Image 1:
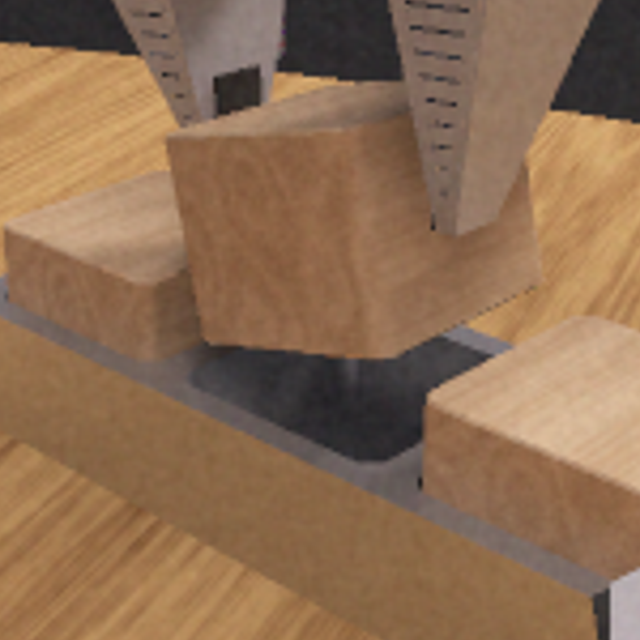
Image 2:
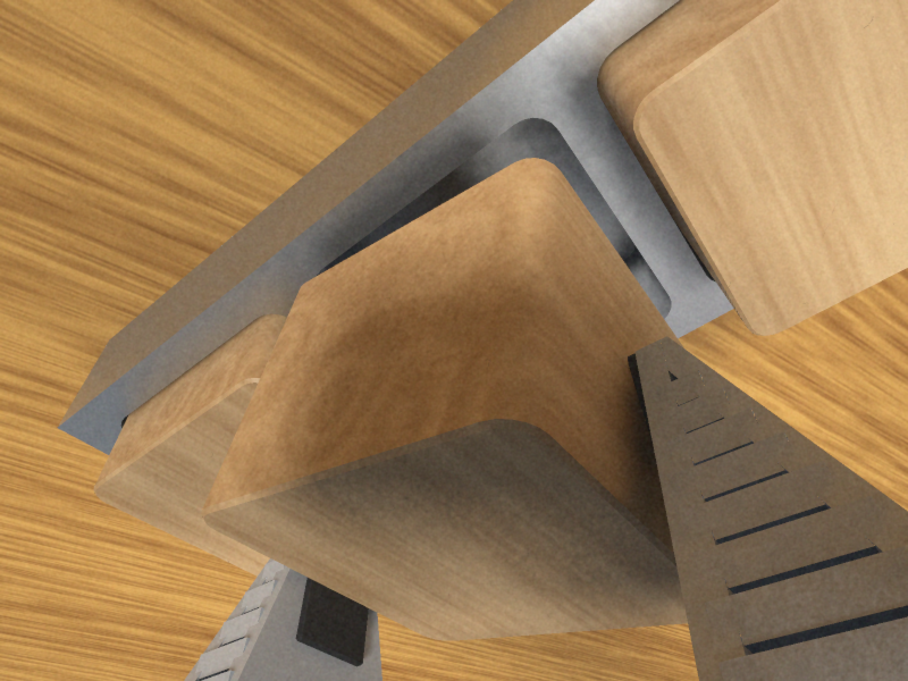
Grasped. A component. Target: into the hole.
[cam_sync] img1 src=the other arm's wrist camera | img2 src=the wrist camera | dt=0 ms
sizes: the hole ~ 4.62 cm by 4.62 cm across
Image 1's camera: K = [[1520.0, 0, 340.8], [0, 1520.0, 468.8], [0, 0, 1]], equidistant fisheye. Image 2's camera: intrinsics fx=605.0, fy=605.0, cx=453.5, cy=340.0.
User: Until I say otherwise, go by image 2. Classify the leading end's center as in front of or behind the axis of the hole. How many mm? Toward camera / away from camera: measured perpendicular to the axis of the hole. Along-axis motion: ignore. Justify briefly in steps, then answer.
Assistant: Image 2: leading end at (494, 328), hole at (498, 298)
Image 1: leading end at (374, 311), hole at (359, 376)
Let g be the gap along the axis, d the offset away from image 2's camera, and s the offset to the right in image 2
s ≈ -1.5 mm
In image 2 it looks 4.4 mm out along the axis: 0.6 g + 0.8 d + 0.01 s = 4.4
In image 1 it looks 11.4 mm out along the axis: 0.89 g - 0.17 d - 0.42 s = 11.4
Solving: g = 11.5 mm, d = -3.1 mm
=> 3.1 mm in front

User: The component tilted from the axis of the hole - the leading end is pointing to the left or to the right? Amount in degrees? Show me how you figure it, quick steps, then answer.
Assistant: Leading end at (494, 328)
30 mm back along its center line: (470, 511)
If it were straight, that would be at (522, 492)
The difference has a component of 55.4 px to the left
At about 8.52 px/mm, that's 55.4 / 8.52 = 6.5 mm
Its rear end leans asin(6.5 / 30) = 13° that way, so its leading end points to the right
=> 13° right

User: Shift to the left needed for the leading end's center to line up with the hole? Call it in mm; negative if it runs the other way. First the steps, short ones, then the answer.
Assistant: Leading end at (494, 328), hole at (498, 298)
Gap along the axis ≈ 11.5 mm
Pushed straight in, it lands at (487, 285)
Its miss has a component of 9.0 px to the left
Scale that way ≈ 5.95 px/mm
Offset = 9.0 / 5.95 = 1.5 mm
=> -1.5

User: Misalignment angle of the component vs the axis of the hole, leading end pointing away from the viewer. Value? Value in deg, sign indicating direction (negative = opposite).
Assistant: -7
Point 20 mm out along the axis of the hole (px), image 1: (362, 271)
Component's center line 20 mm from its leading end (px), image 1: (355, 200)
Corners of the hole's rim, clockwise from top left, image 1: (174, 378), (348, 300), (541, 374), (372, 469)
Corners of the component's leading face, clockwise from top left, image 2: (294, 290), (541, 149), (694, 366), (466, 434)
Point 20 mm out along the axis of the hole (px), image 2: (514, 379)
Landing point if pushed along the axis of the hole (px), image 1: (372, 369)

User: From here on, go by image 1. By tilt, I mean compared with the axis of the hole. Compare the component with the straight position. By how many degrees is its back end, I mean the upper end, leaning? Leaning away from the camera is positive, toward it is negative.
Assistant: +9°

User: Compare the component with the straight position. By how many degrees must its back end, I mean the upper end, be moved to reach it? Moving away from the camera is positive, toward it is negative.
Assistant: -9°
